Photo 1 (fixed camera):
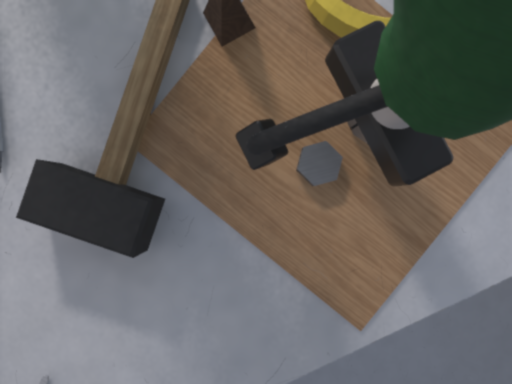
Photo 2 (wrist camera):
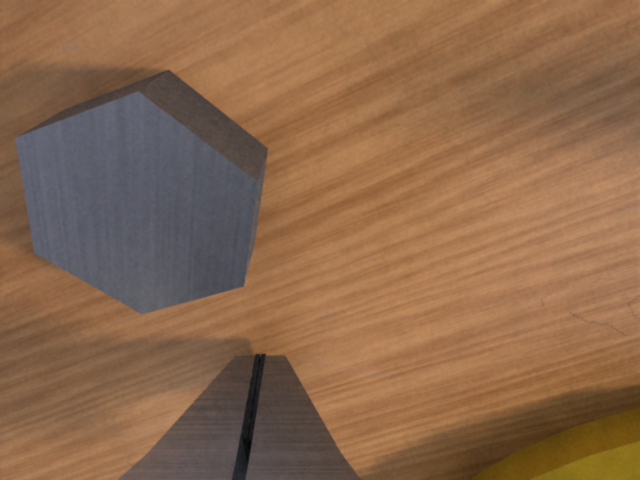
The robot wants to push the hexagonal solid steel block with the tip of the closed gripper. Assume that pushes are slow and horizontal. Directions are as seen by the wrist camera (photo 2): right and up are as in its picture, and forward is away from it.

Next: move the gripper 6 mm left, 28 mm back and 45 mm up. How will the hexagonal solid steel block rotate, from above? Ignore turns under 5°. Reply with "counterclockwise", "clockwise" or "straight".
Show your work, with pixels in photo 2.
The push goes from (263, 375) to (213, 170).
In photo 2, it goes mostly up.
The center of mass is at (154, 199). Projected to the push's height, it's at (159, 192).
The push's line passes right of the center of mass.
Pushing up, right of the center of mass, turns it counterclockwise.
Answer: counterclockwise
